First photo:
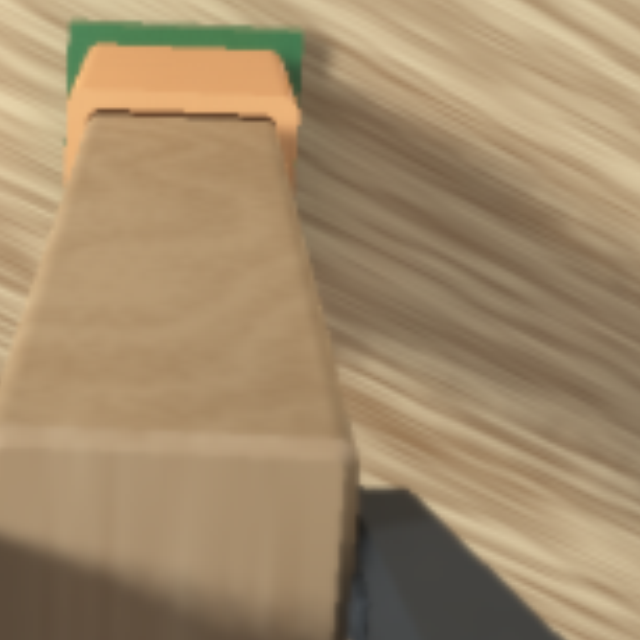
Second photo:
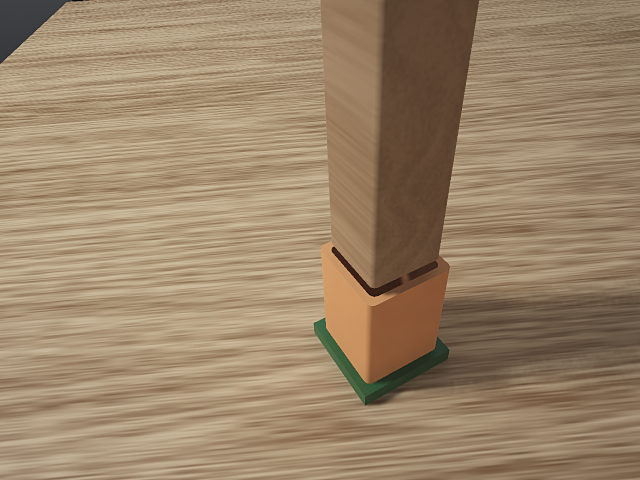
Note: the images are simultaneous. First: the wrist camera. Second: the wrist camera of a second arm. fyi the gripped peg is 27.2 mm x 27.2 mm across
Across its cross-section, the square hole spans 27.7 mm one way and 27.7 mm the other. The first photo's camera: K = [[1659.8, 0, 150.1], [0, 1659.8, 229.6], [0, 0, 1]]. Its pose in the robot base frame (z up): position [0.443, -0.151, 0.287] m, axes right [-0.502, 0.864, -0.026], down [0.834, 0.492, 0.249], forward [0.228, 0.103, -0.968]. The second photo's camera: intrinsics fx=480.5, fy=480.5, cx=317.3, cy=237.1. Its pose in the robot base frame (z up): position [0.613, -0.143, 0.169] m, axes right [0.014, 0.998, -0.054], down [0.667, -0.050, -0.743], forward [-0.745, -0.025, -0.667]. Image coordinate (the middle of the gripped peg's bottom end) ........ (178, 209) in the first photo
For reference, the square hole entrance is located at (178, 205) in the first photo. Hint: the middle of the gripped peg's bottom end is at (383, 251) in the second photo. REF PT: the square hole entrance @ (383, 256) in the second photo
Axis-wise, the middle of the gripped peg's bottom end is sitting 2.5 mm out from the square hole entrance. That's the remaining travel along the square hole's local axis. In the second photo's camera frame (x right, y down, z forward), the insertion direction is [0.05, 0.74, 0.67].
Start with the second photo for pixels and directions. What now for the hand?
It's lined up and straight, so guide it straight in.
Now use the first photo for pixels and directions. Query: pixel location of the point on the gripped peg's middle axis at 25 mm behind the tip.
(176, 254)
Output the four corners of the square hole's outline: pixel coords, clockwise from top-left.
(86, 108), (278, 115), (268, 300), (81, 292)
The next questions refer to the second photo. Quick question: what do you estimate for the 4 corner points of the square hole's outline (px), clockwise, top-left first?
(328, 248), (392, 221), (440, 265), (372, 298)
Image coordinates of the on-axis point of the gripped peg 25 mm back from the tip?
(386, 193)
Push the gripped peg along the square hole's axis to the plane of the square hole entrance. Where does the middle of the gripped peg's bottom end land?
(383, 256)
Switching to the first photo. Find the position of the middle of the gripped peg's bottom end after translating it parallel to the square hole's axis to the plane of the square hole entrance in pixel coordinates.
(178, 205)
